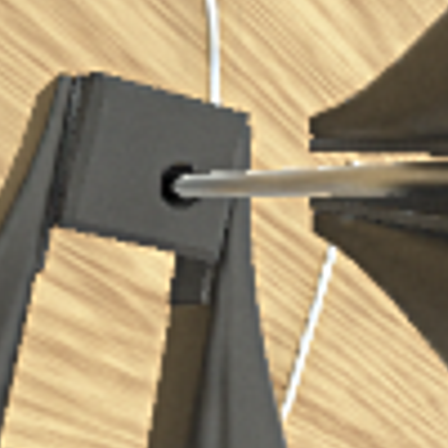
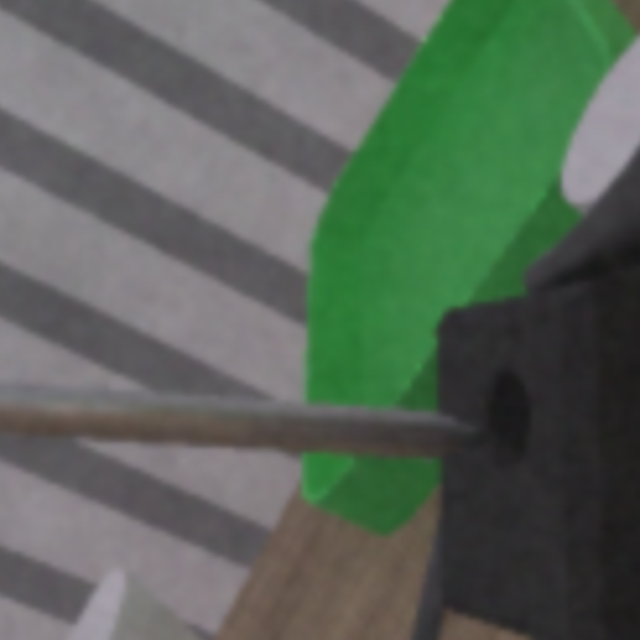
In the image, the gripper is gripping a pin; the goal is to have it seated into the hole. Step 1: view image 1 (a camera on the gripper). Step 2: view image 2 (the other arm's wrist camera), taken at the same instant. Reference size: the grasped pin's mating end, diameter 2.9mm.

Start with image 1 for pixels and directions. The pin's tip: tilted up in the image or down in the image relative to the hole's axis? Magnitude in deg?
down, 2.1 deg

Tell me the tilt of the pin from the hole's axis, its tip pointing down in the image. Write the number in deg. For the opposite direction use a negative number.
2.1

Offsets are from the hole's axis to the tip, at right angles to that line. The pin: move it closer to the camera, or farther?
Farther

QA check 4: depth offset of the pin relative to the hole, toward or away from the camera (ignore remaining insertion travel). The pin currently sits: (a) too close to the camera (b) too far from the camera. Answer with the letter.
a

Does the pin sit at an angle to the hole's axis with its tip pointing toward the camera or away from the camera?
toward

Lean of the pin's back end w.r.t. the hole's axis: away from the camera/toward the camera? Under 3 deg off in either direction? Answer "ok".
away
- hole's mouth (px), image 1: (180, 186)
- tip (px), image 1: (173, 187)
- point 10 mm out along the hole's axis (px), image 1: (207, 187)
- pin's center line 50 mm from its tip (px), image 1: (405, 178)
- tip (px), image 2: (497, 439)
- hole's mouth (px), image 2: (505, 418)
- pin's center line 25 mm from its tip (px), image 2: (80, 413)
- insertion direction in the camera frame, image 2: [0.91, -0.03, 0.41]
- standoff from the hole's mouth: 1 mm
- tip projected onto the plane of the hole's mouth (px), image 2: (508, 439)
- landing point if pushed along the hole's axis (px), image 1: (171, 187)
